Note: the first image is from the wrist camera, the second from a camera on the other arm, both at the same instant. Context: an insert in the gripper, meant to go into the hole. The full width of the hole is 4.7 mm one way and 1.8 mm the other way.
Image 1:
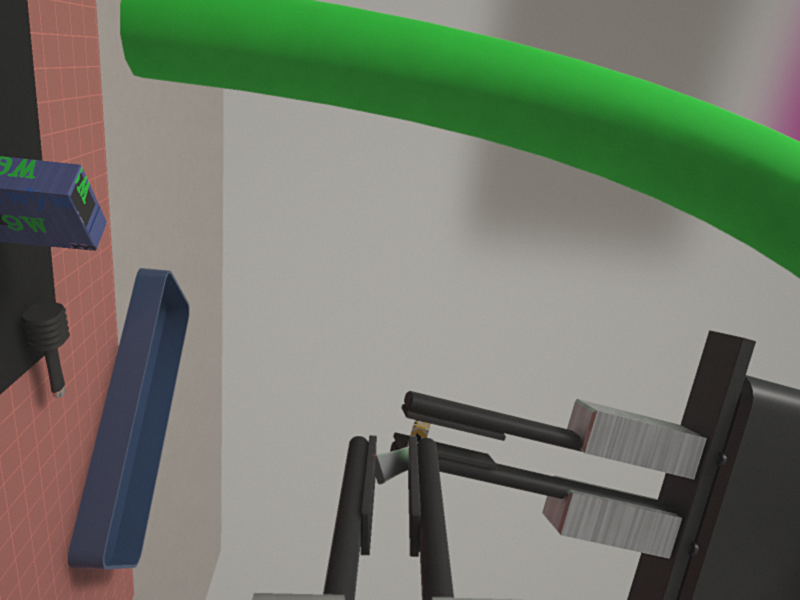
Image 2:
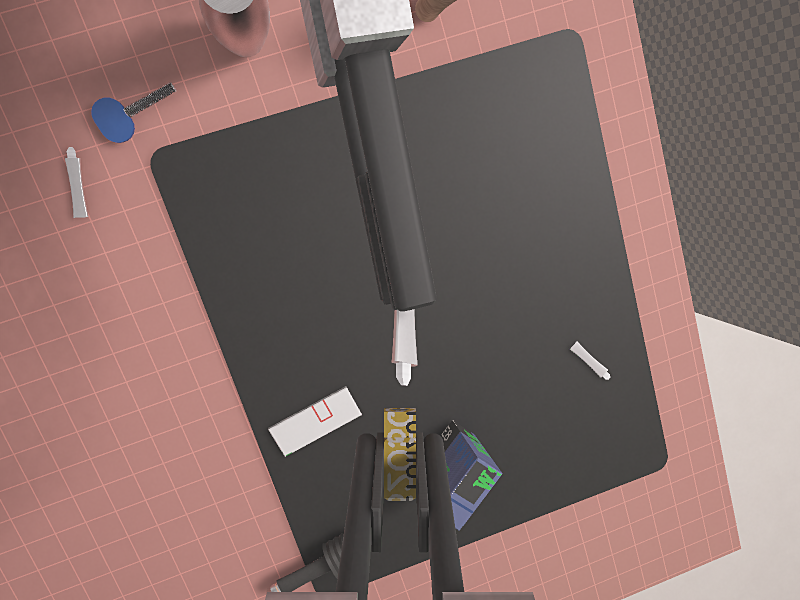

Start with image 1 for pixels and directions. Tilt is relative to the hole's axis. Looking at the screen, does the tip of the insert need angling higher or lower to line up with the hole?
Higher

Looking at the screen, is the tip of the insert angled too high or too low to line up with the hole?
Too low

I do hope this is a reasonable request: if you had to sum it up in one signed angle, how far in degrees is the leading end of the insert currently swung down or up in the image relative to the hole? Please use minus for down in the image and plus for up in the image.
-6°

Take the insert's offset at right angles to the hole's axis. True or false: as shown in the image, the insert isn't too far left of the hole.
True

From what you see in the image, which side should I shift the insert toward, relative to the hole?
The left

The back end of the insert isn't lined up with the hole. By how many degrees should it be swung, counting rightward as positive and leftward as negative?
+21°

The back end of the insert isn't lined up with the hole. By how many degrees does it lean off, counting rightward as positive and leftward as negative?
-21°

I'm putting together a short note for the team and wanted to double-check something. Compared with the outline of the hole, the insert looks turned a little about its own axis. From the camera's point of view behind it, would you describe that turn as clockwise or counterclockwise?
Counterclockwise

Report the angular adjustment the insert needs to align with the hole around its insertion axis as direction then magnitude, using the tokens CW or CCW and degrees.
CW 38
